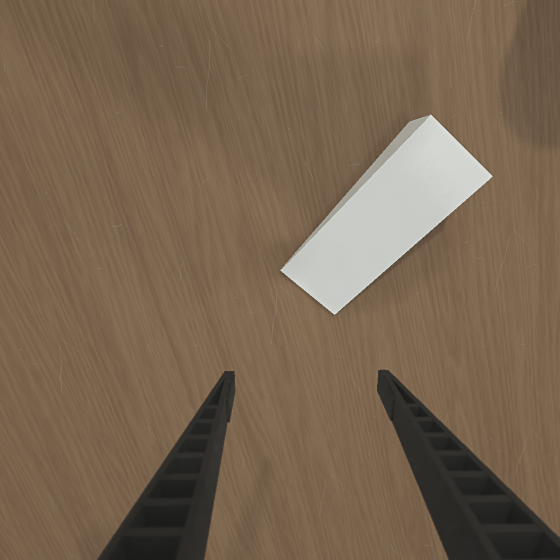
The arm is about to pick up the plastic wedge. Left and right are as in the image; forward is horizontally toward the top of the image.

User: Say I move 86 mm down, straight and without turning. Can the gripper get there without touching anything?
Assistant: Yes

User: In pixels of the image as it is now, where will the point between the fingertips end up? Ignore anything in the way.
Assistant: (295, 300)

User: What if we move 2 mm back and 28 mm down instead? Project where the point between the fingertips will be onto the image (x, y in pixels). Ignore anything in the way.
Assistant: (301, 350)

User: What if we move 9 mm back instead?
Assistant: (305, 404)

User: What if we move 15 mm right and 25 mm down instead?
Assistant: (339, 348)

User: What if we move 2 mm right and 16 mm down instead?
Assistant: (308, 359)

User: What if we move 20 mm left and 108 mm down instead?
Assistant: (259, 288)

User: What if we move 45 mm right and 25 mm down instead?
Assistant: (413, 348)

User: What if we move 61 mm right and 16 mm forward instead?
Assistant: (490, 336)

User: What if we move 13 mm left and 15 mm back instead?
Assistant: (269, 418)
